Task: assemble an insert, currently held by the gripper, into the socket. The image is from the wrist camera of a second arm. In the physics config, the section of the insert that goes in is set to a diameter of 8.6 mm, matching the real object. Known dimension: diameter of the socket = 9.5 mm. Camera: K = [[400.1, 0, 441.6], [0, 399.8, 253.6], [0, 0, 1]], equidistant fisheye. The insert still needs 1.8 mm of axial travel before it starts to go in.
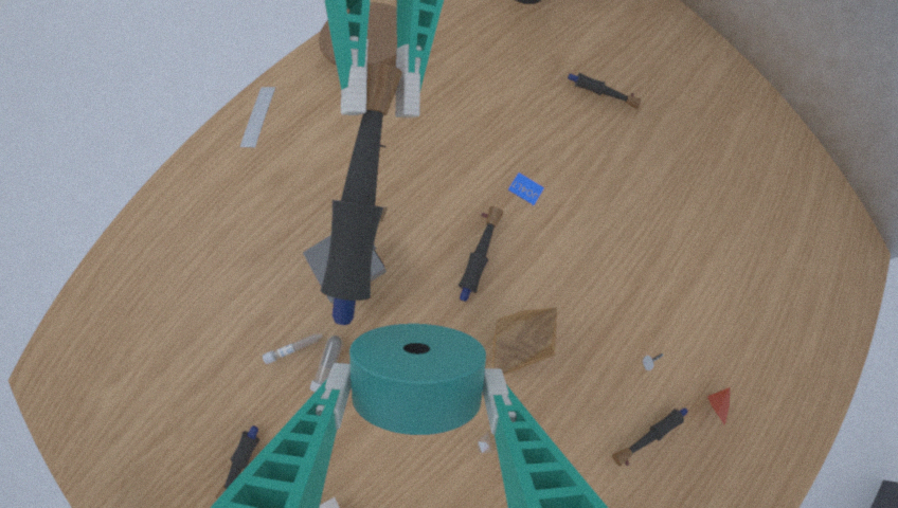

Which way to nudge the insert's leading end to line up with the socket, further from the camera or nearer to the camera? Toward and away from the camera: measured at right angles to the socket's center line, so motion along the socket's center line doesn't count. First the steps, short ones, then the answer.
Leading end at (342, 322), socket at (416, 348)
Gap along the axis ≈ 1.8 mm
Pushed straight in, it lands at (342, 326)
Its miss has a component of 21.2 px further from the camera
Scale that way ≈ 1.1 px/mm
Offset = 21.2 / 1.1 = 19.3 mm
Final answer: Nearer
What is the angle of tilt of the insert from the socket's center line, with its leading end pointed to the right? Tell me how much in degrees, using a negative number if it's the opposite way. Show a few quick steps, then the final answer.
Leading end at (342, 322)
50 mm back along its center line: (359, 192)
If it were straight, that would be at (341, 191)
The difference has a component of 17.1 px to the right
At about 2.73 px/mm, that's 17.1 / 2.73 = 6.3 mm
Its back end leans asin(6.3 / 50) = 7° that way, so its leading end points to the left
Final answer: -7
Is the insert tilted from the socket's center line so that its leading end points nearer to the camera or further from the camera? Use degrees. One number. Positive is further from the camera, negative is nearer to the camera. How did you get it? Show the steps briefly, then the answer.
If it were straight, the insert would be seen about 68° from end-on
It's seen about 71° from end-on
Its back end leans 71 - 68 = 3° further from the camera, so its leading end points nearer to the camera
Final answer: -3
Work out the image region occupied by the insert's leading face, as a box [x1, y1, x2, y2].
[334, 319, 350, 325]
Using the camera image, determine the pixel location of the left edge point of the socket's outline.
(402, 348)
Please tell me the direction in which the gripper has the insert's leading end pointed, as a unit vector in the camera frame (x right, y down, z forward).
[-0.16, 0.98, 0.12]
